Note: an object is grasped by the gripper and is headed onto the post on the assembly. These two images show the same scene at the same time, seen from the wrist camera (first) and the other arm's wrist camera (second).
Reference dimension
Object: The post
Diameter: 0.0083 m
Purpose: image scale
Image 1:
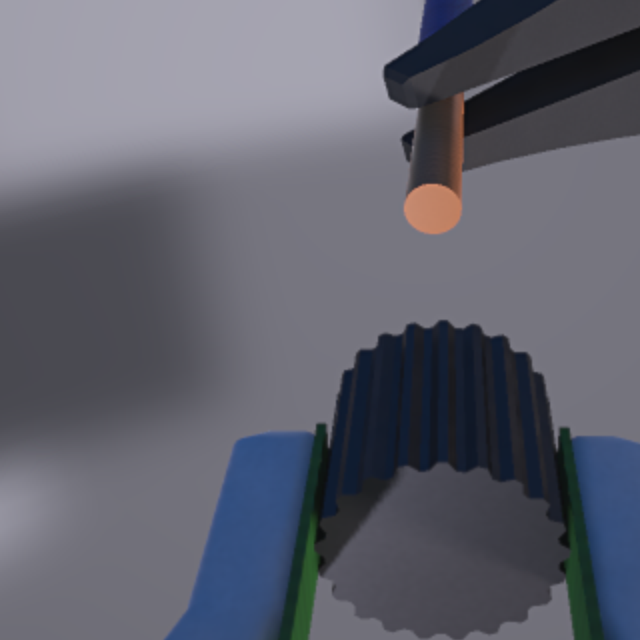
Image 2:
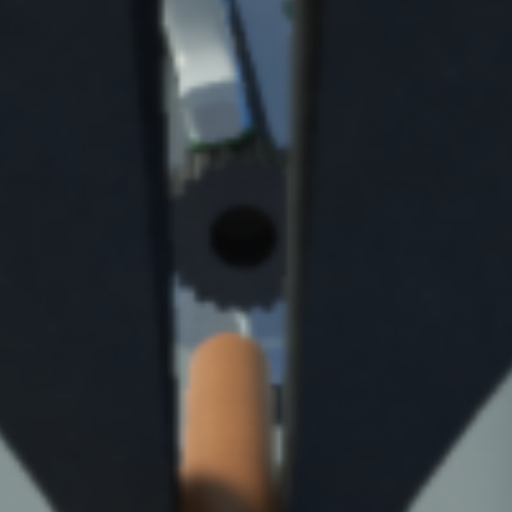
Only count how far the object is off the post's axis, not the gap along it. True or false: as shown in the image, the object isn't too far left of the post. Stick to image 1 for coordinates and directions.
True

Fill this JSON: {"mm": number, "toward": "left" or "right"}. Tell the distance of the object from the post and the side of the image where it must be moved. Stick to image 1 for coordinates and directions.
{"mm": 2.6, "toward": "left"}

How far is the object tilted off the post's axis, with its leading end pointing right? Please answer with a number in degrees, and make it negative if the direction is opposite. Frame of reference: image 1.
-1

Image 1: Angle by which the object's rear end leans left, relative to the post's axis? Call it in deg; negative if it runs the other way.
-1

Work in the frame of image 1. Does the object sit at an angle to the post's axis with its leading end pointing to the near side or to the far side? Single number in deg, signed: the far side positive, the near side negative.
-1

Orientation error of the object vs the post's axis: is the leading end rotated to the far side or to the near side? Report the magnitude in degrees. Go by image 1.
1 degree to the near side

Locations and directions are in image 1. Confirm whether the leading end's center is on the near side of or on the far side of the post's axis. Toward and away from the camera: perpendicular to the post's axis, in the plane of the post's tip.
Near side

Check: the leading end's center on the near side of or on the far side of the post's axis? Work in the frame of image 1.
Near side
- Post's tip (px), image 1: (432, 209)
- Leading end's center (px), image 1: (442, 404)
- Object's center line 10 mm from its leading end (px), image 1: (442, 485)
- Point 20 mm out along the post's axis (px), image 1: (426, 289)
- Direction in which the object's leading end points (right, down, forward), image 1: [0.03, -0.43, 0.90]
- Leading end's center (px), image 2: (243, 237)
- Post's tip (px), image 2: (230, 372)
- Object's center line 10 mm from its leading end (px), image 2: (240, 217)
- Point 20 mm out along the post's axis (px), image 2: (230, 314)
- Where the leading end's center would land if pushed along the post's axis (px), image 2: (247, 342)
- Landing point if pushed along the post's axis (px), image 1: (451, 194)
